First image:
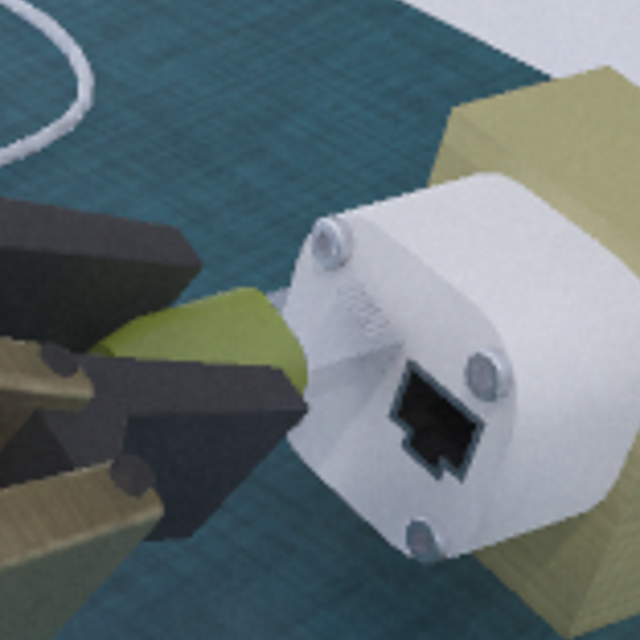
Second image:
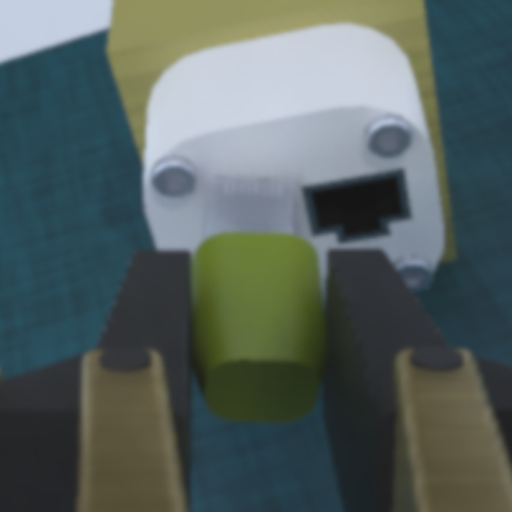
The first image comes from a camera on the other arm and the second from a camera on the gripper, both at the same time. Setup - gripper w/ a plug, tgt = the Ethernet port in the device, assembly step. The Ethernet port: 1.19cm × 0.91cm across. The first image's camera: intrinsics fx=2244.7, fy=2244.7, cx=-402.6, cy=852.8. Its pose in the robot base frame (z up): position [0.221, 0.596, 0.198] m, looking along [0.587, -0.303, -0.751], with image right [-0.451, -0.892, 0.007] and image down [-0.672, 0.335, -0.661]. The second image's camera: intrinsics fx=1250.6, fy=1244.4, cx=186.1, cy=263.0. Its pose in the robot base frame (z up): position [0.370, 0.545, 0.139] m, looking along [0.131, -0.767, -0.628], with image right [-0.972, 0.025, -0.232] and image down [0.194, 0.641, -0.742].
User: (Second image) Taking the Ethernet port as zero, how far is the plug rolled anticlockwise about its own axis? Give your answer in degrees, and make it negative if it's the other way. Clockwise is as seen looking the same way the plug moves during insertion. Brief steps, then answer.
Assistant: Across its leading end, its midline runs from (208, 195) to (293, 197)
Matched to the Ethernet port, that would run from (209, 204) to (292, 188)
So it's rolled about 15° clockwise
=> -15
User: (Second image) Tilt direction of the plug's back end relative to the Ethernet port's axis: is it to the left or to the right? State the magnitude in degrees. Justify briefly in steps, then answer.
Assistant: Leading end at (250, 196)
30 mm back along its center line: (259, 350)
If it were straight, that would be at (259, 350)
The difference has a component of 0.0 px to the right
At about 8.49 px/mm, that's 0.0 / 8.49 = 0.0 mm
Its back end leans asin(0.0 / 30) = 0° that way
=> 0 degrees
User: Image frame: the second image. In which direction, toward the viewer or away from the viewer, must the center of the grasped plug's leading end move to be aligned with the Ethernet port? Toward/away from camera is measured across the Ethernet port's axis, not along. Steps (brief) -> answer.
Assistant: The second image: leading end at (250, 196), Ethernet port at (357, 202)
The first image: leading end at (367, 322), Ethernet port at (436, 420)
Let g be the gap along the axis, d the offset away from the second image's camera, and s the offset to the right in the second image
s ≈ -14.3 mm
In the second image it looks -3.2 mm out along the axis: 0.62 g + 0.78 d + 0.05 s = -3.2
In the first image it looks -13.7 mm across the axis (down is positive): 0.61 d + 0.79 s = -13.7
Solving: g = 0.9 mm, d = -3.9 mm
=> away
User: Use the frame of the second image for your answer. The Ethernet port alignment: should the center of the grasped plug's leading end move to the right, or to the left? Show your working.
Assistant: Leading end at (250, 196), Ethernet port at (357, 202)
Gap along the axis ≈ 0.9 mm
Pushed straight in, it lands at (250, 192)
Its miss has a component of 105.0 px to the left
Scale that way ≈ 7.33 px/mm
Offset = 105.0 / 7.33 = 14.3 mm
=> right
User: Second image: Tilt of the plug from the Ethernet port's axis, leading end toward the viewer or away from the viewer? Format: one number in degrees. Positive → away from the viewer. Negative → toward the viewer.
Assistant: 0
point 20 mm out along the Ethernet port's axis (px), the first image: (298, 464)
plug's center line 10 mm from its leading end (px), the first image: (300, 343)
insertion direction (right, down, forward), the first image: [0.91, -0.31, 0.28]
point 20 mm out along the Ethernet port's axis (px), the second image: (372, 299)
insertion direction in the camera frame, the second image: [0.01, -0.65, 0.76]
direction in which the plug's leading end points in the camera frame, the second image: [0.01, -0.65, 0.76]
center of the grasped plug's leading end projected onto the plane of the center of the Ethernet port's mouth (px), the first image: (373, 320)
